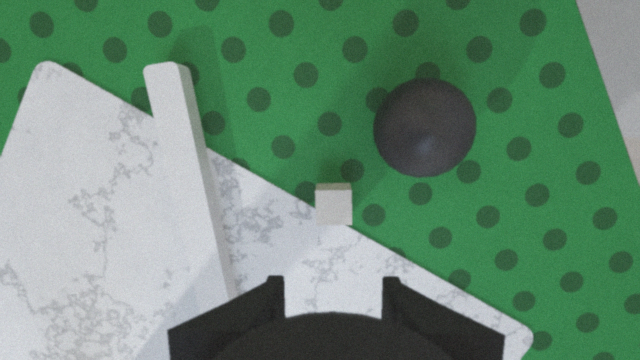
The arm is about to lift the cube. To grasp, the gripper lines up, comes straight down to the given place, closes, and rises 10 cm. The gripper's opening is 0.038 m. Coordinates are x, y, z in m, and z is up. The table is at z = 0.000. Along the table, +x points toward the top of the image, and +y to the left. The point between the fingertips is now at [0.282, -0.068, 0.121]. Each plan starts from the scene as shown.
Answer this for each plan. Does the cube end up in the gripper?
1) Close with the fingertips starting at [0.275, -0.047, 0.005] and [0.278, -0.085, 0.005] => Yes
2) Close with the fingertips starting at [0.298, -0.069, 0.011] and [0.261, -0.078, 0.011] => No
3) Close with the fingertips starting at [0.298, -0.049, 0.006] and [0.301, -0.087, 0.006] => Yes
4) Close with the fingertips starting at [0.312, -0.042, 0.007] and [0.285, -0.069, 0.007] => No
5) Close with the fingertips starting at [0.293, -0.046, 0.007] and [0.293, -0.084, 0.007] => Yes
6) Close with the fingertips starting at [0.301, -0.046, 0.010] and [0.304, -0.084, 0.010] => Yes
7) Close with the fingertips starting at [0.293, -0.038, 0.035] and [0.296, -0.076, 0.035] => No
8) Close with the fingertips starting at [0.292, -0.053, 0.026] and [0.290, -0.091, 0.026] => No
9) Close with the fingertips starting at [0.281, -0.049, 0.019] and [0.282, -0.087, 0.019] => Yes
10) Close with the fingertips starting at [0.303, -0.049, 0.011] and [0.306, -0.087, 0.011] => Yes
